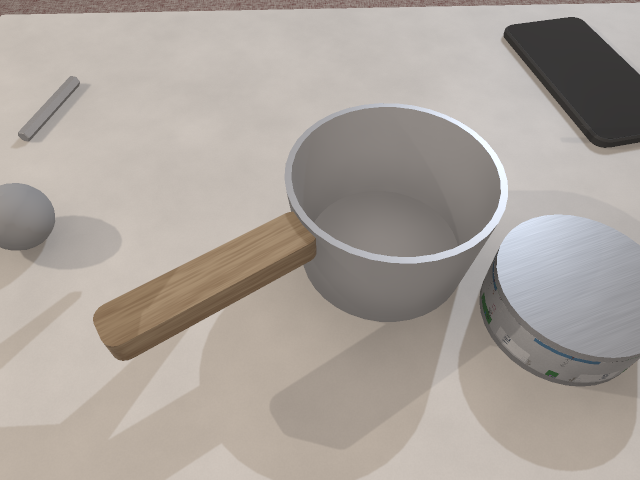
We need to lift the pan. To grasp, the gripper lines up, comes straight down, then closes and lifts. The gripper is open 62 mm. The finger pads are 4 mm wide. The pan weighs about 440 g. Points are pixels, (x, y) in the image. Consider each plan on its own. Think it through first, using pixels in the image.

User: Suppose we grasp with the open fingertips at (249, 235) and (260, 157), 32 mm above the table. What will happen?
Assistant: Way in: clear.
Between the pads: nothing. They close 18 mm to the side of it.
Answer: The fingers miss it, and close on air.

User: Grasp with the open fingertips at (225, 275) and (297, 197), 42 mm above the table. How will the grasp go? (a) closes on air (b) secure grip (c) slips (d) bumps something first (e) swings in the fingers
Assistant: Way in: a finger hits the pan at (292, 163).
Answer: d

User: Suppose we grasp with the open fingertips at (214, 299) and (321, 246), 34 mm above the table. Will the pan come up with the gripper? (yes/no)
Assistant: Way in: a finger hits the pan at (197, 273).
Answer: no

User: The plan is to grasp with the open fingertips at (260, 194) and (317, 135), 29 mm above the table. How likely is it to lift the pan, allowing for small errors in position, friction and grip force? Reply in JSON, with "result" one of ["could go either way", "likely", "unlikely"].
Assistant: Way in: clear.
Between the pads: nothing. They close 15 mm to the side of it.
Answer: {"result": "unlikely"}

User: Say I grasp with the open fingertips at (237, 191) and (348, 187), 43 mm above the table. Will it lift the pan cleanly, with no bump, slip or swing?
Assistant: Way in: clear.
The fingers overlap it by 24 mm from their tips.
Width at the pads: 7 mm
Once gripped, the pads press on it about 20° from head-on.
Weight: about 440 g
Center of mass: (377, 226), 48 mm horizontally from the middle of where it's gripped
That's more twist than the pads can resist.
Answer: No
